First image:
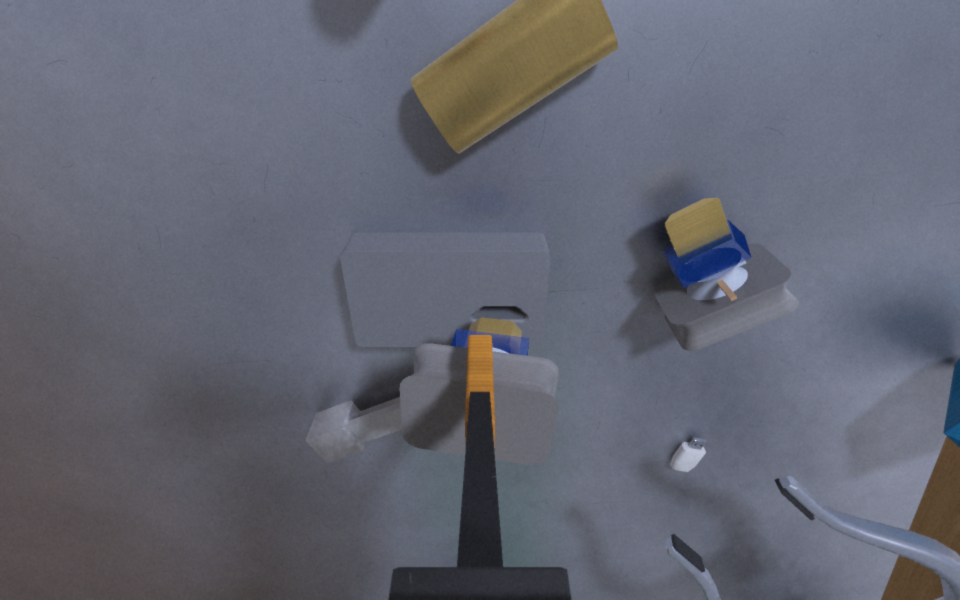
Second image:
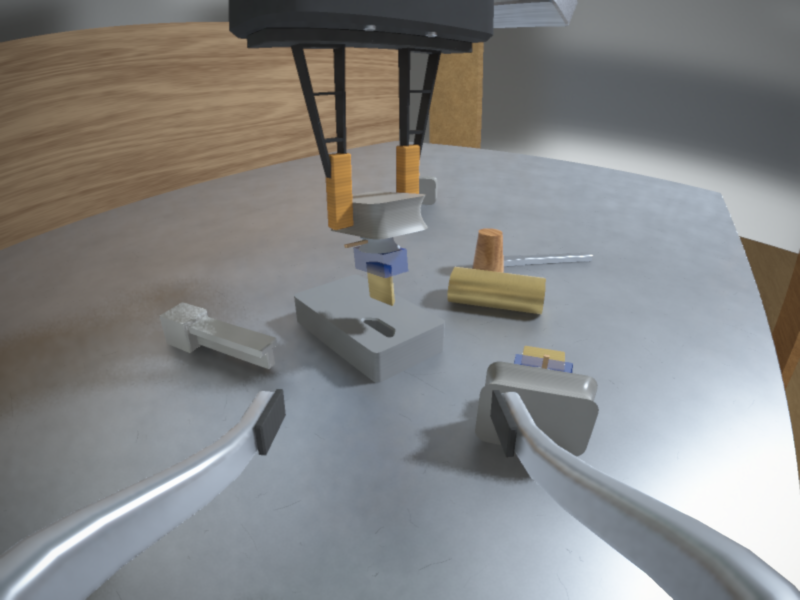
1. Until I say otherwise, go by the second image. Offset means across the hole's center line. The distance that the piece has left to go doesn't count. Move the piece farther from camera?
No

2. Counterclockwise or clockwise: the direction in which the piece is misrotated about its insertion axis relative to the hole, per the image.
clockwise

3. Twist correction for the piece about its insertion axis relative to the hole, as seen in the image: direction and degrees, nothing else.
counterclockwise 3°

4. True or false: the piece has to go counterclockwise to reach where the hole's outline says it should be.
True.

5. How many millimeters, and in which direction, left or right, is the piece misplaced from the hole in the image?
2.5 mm, right

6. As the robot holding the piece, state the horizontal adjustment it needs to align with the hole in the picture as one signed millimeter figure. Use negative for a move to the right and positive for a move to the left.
+2.5 mm

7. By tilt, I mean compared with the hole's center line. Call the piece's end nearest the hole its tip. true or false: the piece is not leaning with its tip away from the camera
true

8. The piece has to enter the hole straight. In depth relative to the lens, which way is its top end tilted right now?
Away from the lens

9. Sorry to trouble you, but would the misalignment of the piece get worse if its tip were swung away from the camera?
No

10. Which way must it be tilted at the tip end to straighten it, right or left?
left
